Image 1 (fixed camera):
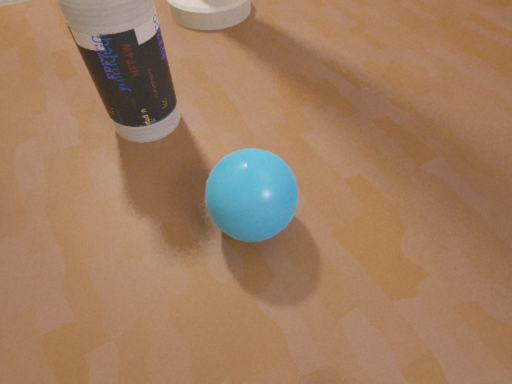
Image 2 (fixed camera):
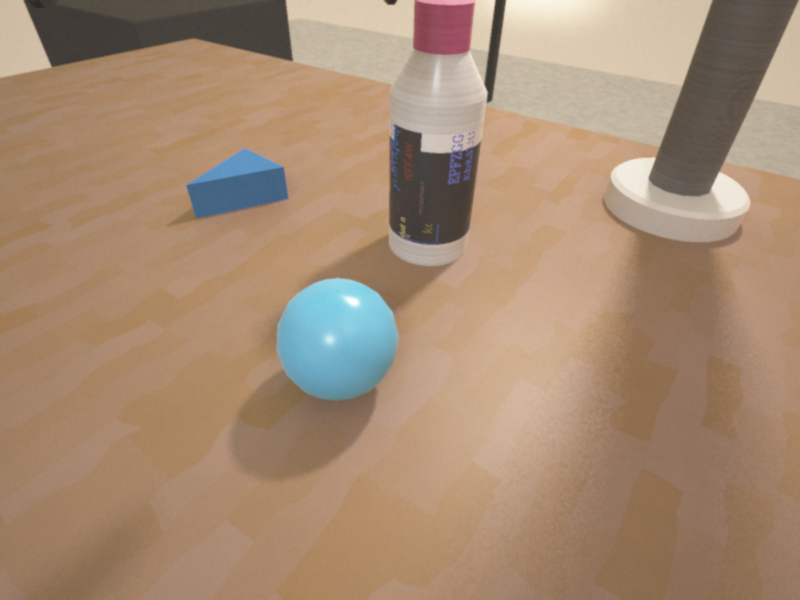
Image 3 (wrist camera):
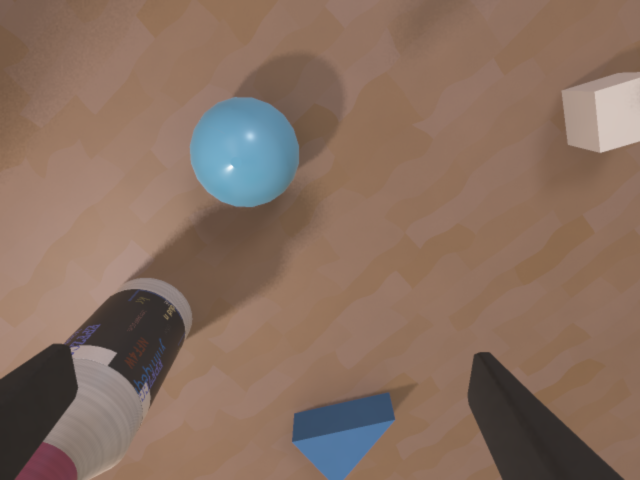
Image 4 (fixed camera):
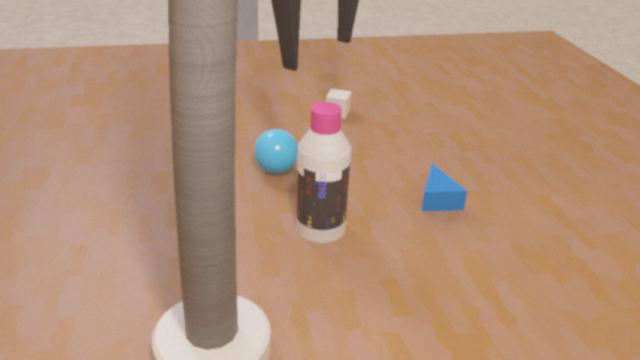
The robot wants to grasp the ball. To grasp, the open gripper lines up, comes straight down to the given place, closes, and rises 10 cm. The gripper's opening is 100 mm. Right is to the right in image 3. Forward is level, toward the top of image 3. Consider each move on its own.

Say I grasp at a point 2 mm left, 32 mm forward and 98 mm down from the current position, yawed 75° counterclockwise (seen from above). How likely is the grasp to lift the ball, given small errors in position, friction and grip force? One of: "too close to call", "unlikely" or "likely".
unlikely

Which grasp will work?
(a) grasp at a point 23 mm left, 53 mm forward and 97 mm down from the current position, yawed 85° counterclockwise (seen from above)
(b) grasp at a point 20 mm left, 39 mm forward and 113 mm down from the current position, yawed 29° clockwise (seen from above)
(b)

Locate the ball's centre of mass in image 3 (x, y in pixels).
[245, 153]
